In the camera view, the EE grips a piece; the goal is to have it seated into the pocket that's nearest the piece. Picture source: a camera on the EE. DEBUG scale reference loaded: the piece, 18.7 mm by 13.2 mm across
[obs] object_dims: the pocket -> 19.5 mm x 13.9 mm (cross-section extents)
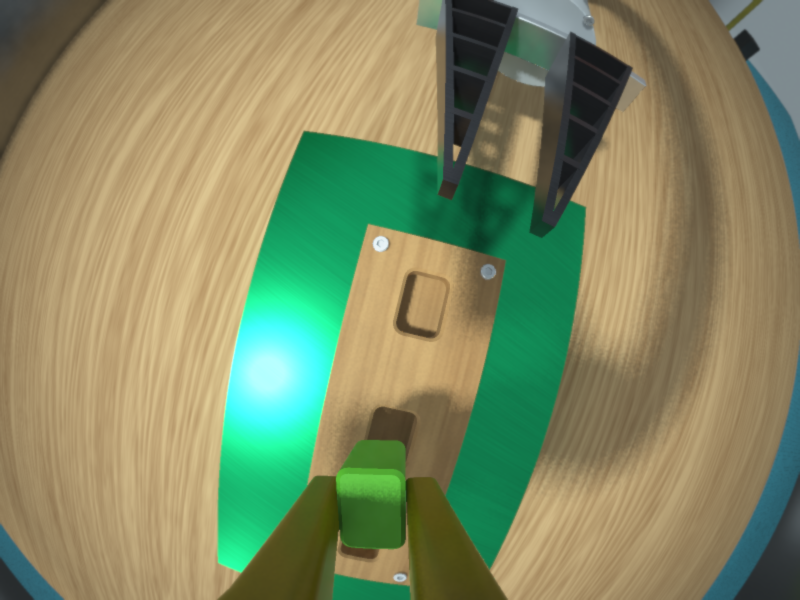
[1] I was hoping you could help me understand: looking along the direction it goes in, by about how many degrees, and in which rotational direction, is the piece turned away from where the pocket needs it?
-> 14° counterclockwise

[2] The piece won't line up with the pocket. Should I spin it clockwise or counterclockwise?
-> Spin it 14° clockwise.

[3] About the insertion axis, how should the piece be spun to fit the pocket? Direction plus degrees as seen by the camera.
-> CW 14°

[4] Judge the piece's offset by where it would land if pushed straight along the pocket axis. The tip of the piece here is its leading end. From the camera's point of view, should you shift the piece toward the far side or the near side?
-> The near side

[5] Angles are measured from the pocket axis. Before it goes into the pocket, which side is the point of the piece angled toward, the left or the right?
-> It's angled toward the right.

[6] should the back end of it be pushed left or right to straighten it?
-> right

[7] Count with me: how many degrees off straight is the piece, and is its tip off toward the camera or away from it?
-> 7 degrees, away from the camera.

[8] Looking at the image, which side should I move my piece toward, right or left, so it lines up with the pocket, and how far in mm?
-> Right, 2.8 mm
